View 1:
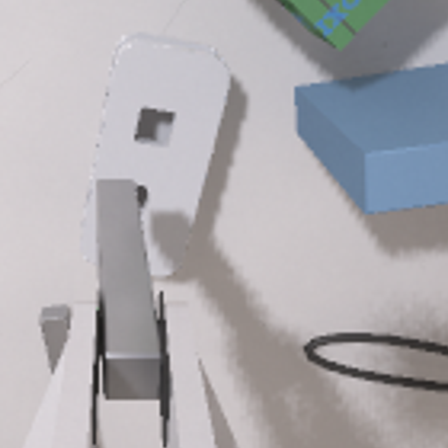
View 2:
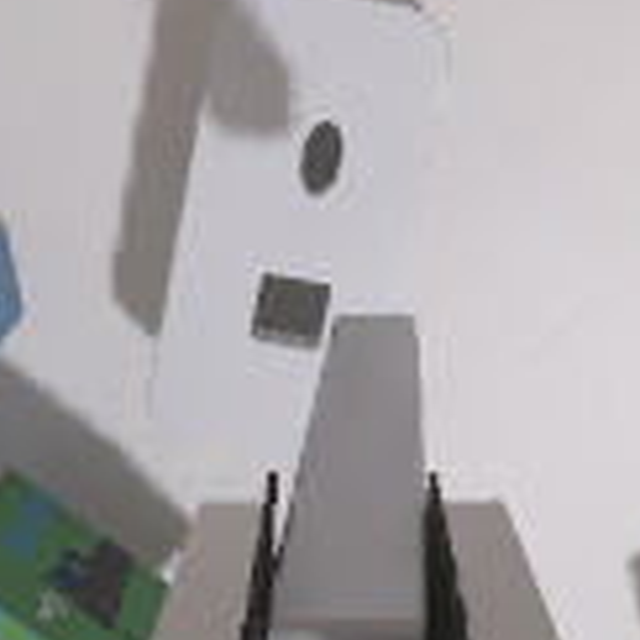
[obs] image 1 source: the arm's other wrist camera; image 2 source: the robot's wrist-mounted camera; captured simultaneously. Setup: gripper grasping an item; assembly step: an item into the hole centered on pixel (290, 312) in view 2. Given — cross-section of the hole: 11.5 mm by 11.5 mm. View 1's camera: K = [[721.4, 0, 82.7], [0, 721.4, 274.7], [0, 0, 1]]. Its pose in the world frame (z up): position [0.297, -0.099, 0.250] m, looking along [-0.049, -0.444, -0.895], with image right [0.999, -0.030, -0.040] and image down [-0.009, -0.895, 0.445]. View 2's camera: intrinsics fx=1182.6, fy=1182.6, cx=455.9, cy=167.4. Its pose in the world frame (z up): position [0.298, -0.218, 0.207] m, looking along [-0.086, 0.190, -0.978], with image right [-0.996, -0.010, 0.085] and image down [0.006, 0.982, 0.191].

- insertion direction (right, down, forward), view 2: [-0.09, -0.19, 0.98]
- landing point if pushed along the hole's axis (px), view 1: (115, 151)
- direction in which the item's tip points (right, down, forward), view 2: [-0.04, -0.12, 0.99]
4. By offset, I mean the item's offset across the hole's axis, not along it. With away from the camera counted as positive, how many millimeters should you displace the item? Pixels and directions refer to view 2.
8.6 mm
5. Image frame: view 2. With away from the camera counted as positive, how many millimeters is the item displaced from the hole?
-8.6 mm
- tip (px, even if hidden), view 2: (374, 354)
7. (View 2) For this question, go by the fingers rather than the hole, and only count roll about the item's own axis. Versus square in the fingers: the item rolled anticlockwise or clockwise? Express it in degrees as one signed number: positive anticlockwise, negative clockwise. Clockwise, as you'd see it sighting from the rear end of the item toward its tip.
-0.1
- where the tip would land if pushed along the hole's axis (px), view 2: (370, 265)
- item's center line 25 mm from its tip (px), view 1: (119, 240)
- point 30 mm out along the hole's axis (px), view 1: (160, 155)
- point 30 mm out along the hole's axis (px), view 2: (279, 381)
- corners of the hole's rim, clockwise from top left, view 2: (261, 272), (332, 285), (318, 352), (248, 339)
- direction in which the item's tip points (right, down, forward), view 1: [0.00, -0.51, 0.86]
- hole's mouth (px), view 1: (155, 127)
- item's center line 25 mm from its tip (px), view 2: (368, 419)
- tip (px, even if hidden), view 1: (115, 196)
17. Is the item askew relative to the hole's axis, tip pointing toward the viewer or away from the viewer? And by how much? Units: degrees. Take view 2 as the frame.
4.2° away
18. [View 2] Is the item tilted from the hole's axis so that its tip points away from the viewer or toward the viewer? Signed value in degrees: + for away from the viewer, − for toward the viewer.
4.2
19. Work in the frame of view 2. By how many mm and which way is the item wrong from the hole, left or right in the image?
12.2 mm right
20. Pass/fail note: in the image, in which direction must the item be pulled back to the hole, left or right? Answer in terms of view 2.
Left
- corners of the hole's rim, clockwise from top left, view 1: (141, 106), (177, 113), (168, 148), (133, 141)
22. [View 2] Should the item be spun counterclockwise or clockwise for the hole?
Clockwise
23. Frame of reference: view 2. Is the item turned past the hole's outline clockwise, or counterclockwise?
counterclockwise
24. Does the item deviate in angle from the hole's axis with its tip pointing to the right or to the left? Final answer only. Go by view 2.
right
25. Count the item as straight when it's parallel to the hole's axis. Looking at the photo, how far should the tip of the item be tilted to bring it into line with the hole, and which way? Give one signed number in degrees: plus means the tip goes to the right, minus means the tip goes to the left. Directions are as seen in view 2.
-2.7°
